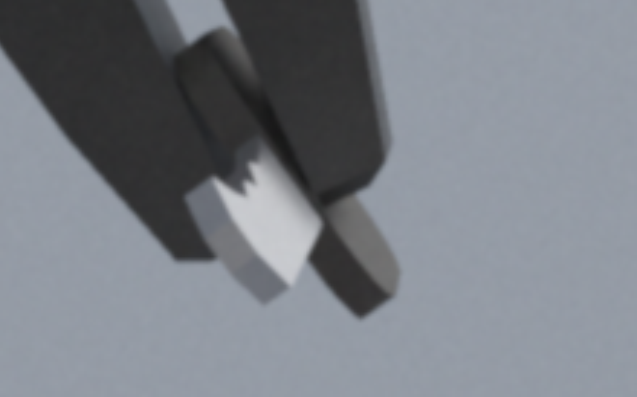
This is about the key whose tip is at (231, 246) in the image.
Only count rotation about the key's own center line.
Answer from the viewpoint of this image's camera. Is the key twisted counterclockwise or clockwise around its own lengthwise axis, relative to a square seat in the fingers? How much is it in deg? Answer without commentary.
Counterclockwise, 10°

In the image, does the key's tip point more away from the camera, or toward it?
Toward
